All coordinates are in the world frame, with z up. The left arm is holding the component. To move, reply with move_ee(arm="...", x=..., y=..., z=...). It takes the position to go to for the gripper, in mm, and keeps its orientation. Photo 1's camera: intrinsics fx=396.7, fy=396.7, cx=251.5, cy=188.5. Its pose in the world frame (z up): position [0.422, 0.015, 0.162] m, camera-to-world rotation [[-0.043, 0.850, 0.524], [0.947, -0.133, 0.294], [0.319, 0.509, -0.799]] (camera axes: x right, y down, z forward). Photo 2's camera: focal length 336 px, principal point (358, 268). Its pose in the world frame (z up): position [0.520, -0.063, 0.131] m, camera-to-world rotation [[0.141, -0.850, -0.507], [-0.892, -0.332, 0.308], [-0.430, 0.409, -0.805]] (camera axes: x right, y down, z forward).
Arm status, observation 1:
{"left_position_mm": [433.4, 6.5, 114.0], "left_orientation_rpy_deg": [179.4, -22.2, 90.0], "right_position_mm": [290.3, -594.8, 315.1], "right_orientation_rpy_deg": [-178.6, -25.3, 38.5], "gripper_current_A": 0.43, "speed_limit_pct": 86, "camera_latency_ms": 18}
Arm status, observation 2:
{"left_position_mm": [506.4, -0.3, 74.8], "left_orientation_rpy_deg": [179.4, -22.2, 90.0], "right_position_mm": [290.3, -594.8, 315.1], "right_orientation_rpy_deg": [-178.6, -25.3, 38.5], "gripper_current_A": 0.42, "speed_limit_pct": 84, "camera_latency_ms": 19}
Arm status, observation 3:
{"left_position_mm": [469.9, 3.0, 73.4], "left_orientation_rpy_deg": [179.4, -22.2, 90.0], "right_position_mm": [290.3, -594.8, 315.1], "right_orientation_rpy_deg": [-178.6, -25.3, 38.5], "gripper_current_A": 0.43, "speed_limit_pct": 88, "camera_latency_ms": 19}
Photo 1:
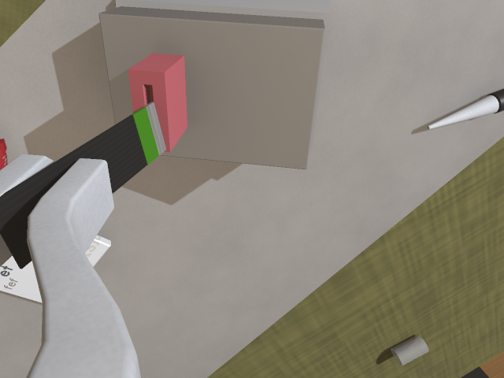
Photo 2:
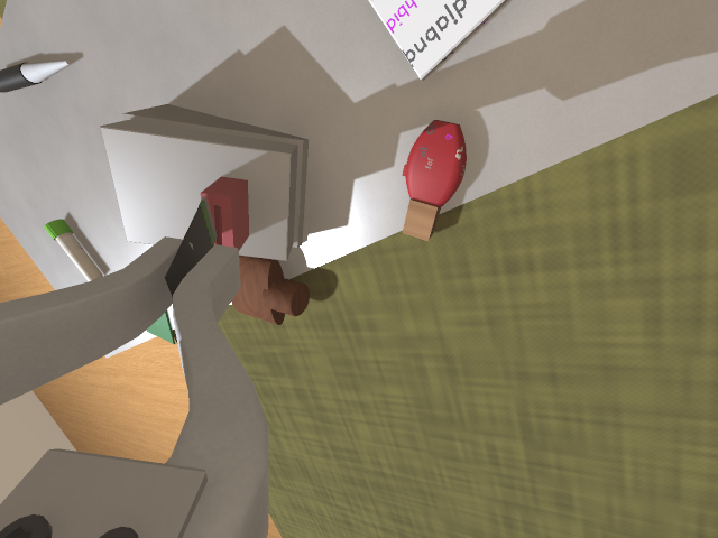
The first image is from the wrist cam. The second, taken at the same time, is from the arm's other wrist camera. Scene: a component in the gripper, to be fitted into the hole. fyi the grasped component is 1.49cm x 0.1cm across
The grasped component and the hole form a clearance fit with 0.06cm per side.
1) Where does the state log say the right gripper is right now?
[290.3, -594.8, 315.1]

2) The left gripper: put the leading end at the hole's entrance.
move_ee(arm="left", x=466.0, y=1.0, z=72.1)
